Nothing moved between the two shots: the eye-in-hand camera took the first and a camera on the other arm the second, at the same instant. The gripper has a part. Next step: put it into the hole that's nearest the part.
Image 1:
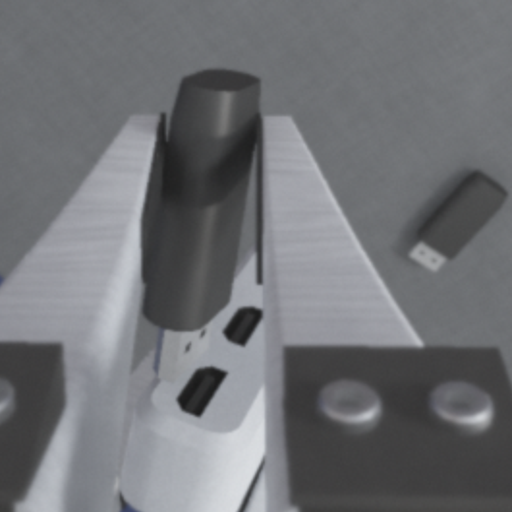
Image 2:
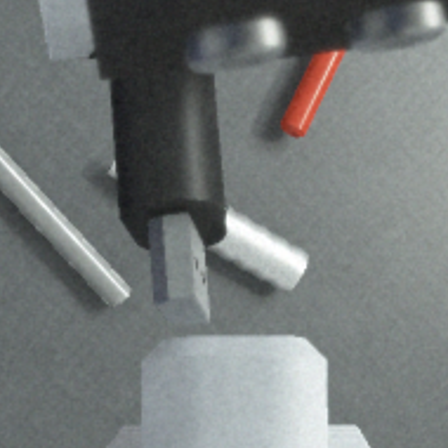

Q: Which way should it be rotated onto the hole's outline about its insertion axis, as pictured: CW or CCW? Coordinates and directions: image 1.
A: CCW

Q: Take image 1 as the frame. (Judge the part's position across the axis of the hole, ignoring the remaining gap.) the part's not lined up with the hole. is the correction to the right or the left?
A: to the right

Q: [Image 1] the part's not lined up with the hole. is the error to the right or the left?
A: to the left

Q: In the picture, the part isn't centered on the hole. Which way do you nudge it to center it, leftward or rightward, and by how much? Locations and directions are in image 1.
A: Rightward, 4.3 mm

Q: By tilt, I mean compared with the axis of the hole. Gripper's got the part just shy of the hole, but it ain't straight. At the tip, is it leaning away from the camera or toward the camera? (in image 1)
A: Toward

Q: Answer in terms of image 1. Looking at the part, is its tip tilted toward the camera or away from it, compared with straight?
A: toward

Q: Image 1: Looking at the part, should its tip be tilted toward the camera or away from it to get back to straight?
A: away

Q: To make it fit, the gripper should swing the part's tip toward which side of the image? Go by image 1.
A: Left

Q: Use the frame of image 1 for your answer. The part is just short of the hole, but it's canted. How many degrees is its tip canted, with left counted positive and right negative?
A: -3°
